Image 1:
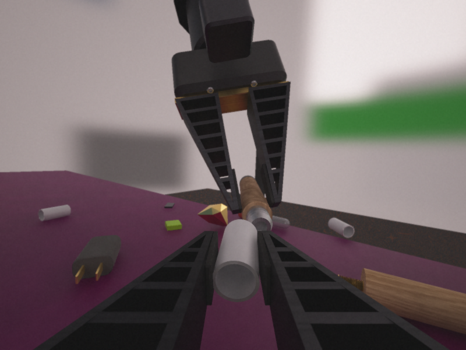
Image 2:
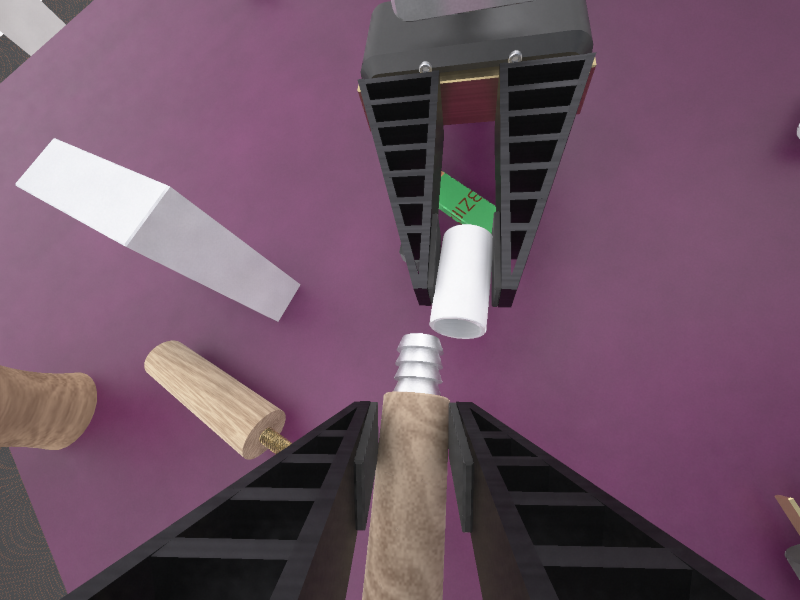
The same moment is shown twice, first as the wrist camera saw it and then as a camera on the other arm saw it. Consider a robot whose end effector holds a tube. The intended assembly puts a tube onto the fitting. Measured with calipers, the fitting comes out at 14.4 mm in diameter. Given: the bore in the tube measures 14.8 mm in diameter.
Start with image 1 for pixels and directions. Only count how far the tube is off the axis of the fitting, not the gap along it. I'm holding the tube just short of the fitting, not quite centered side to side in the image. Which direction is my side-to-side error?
Leftward.
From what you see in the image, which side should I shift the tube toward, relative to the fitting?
The right
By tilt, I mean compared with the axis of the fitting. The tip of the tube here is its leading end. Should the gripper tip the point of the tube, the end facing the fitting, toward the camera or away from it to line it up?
Away from it
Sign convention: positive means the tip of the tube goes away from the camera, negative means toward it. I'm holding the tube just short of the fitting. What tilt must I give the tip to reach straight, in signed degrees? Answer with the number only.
4
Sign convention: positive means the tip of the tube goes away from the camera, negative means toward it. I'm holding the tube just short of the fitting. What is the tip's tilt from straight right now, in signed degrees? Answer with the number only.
-4
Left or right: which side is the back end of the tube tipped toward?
Left
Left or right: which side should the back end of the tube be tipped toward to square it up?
Right
